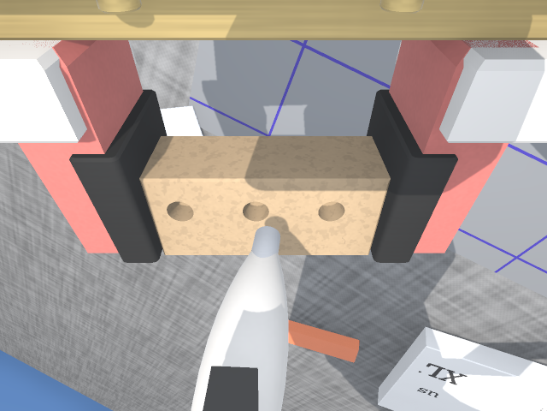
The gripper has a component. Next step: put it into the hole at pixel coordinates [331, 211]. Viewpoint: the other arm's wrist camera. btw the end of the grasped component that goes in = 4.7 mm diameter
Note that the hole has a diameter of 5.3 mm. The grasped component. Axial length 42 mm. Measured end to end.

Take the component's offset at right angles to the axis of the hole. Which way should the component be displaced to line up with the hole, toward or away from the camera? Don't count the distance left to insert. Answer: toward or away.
away
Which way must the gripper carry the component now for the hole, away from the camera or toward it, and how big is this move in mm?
Away from the camera, 1.9 mm.
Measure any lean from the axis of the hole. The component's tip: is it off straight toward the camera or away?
Away, by 2°.
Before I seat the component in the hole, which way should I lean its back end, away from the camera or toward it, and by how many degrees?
Away from the camera, by 2 degrees.
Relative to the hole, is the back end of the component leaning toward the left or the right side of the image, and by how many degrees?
Toward the left side, 6 degrees
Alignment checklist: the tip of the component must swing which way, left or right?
left
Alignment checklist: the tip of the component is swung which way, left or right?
right
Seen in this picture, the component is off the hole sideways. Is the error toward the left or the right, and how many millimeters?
Toward the left, 12.4 mm
